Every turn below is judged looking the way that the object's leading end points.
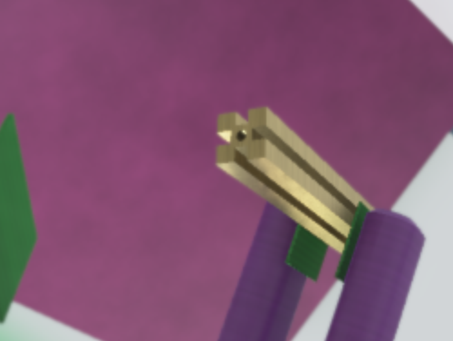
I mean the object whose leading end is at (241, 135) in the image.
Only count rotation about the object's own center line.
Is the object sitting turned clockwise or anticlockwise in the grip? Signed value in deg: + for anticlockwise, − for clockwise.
-20
